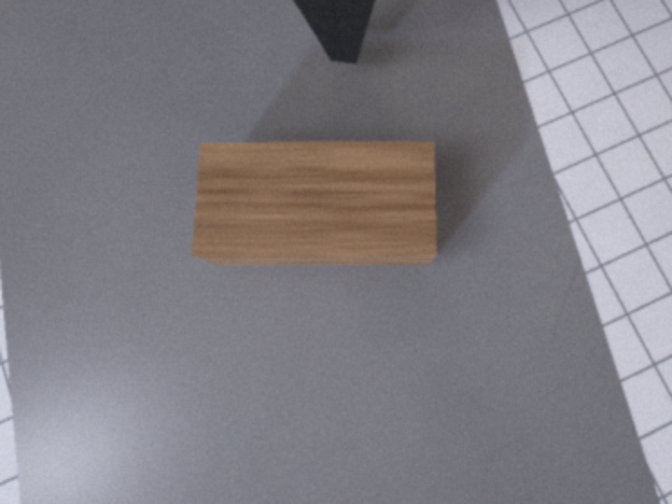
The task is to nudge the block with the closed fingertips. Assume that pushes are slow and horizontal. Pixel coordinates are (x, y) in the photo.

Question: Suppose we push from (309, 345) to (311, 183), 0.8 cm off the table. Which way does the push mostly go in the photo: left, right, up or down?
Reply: up

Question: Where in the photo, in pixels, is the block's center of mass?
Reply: (321, 206)

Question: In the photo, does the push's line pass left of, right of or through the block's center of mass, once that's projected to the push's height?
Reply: Left of it

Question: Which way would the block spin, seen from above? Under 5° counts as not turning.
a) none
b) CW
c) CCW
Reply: b
